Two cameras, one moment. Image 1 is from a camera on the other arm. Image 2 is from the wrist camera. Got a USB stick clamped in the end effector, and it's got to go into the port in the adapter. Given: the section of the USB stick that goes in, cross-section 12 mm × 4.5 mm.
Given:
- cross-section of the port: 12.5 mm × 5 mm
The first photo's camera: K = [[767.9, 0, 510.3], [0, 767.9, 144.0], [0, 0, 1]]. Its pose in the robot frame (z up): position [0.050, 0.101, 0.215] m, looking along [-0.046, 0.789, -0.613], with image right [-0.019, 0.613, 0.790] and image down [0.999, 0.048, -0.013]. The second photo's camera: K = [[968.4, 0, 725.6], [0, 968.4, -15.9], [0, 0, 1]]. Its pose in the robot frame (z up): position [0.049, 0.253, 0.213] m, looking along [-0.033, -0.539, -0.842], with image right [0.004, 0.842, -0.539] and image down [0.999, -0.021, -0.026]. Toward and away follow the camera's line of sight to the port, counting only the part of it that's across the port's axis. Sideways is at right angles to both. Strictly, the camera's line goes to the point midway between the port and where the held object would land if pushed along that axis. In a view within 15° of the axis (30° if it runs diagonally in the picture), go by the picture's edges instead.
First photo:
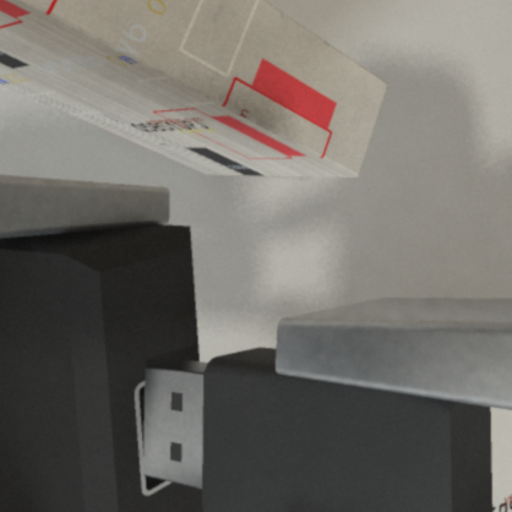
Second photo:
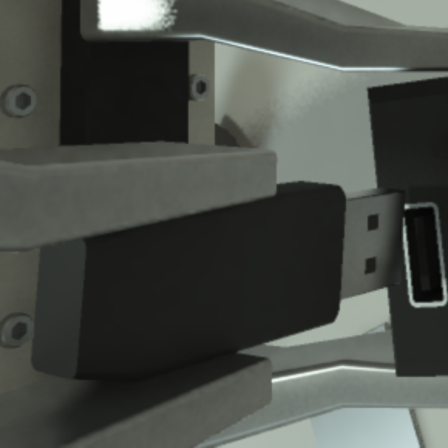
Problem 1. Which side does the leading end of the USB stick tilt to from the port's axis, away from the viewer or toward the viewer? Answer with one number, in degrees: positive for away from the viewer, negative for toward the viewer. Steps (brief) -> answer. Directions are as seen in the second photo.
If it were straight, the USB stick would be seen about 40° from end-on
It's seen about 44° from end-on
Its tail end leans 44 - 40 = 4° away from the viewer, so its leading end points toward the viewer
So: -4
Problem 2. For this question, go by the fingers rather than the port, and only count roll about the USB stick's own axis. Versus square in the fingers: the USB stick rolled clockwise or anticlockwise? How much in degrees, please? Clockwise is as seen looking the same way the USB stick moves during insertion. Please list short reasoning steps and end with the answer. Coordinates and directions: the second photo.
Across its leading end, its midline runs from (388, 281) to (393, 188)
Square in the fingers, that would run from (388, 281) to (393, 188)
So it's rolled about 0°
So: 0°
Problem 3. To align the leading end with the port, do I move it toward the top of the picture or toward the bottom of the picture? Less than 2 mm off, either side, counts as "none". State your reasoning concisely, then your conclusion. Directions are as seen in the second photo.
Leading end at (391, 235), port at (423, 254)
Gap along the axis ≈ 3.2 mm
Pushed straight in, it lands at (406, 230)
Its miss has a component of 28.9 px toward the top of the picture
Scale that way ≈ 7.6 px/mm
Offset = 28.9 / 7.6 = 3.8 mm
So: down
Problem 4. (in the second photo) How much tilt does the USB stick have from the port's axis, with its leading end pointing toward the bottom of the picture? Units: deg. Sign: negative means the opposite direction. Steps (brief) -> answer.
Leading end at (391, 235)
30 mm back along its center line: (179, 279)
If it were straight, that would be at (194, 297)
The difference has a component of 22.4 px toward the top of the picture
At about 9.9 px/mm, that's 22.4 / 9.9 = 2.3 mm
Its tail end leans asin(2.3 / 30) = 4° that way, so its leading end points toward the bottom of the picture
So: +4
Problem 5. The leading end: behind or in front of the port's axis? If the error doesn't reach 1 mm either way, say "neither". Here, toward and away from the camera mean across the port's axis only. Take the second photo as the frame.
behind
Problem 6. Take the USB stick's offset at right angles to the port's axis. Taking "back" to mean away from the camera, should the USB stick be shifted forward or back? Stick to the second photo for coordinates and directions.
forward
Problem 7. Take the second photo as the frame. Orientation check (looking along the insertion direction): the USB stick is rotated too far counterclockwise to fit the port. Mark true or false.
False
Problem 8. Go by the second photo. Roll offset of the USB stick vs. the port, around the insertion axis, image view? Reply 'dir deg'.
cw 9
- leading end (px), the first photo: (160, 415)
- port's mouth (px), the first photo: (160, 431)
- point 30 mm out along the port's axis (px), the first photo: (368, 477)
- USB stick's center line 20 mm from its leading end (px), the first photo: (288, 437)
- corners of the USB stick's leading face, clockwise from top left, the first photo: (143, 365), (178, 358), (177, 464), (141, 476)
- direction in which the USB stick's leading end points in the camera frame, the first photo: [-0.87, 0.06, 0.49]
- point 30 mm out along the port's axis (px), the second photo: (240, 321)
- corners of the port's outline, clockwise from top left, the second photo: (403, 208), (434, 205), (444, 301), (413, 303)
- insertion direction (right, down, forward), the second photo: [0.34, 0.03, 0.94]
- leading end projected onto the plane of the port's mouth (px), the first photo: (141, 411)
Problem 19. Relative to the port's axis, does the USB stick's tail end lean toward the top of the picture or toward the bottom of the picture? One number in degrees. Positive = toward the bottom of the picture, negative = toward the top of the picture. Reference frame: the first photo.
-1
